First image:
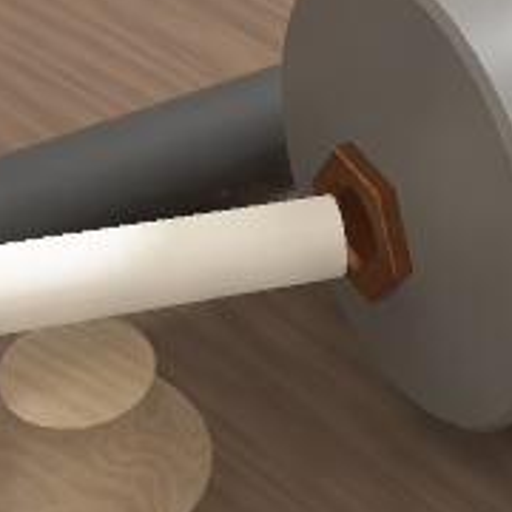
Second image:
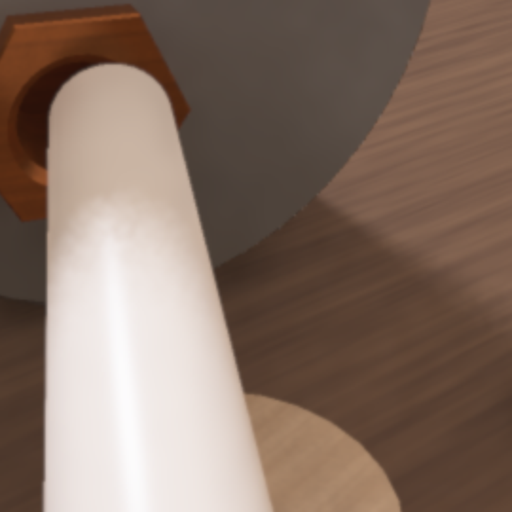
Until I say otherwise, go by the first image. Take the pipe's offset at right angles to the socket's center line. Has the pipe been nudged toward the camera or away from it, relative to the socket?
Toward it

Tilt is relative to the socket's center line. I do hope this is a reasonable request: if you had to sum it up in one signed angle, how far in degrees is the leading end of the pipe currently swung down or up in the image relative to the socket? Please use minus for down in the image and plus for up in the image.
-10.0°

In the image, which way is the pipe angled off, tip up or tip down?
Tip down

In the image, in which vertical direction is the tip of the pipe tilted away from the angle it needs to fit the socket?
Down

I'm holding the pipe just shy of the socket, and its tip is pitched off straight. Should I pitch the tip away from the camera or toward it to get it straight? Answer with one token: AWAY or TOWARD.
AWAY

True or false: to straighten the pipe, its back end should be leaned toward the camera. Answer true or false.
true

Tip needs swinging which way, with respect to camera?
Away from the camera.
